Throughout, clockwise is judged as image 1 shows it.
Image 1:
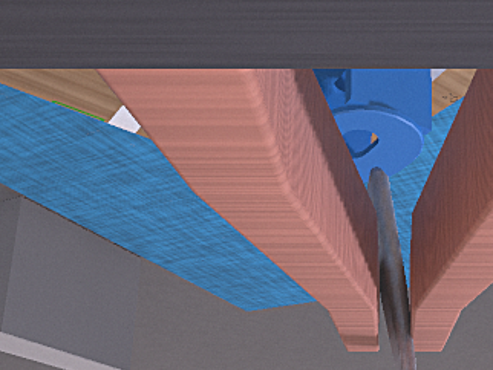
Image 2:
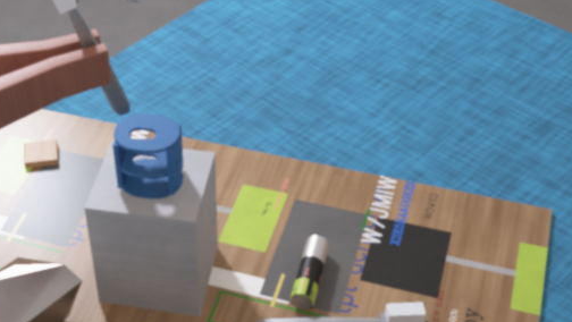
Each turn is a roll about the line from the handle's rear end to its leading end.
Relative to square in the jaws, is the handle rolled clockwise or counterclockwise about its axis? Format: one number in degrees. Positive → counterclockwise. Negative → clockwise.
-10
